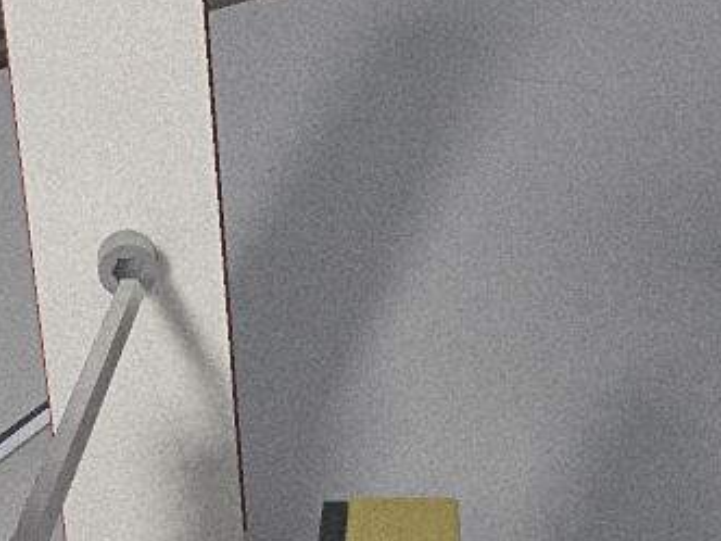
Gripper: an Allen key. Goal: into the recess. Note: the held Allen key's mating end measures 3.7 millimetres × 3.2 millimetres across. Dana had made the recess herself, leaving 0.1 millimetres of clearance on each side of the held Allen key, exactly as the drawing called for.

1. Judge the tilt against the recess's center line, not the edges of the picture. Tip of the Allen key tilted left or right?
Right

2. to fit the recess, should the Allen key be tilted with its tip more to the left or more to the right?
left
